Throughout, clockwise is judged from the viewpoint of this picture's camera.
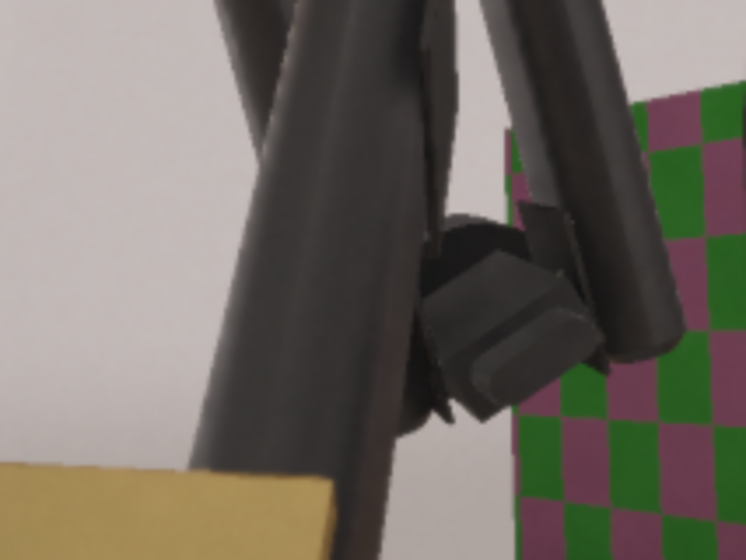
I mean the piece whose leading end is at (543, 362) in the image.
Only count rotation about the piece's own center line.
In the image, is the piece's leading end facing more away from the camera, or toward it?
Toward
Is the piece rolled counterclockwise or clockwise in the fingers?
Counterclockwise
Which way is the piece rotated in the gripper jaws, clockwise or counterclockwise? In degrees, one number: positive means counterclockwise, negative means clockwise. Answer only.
+17
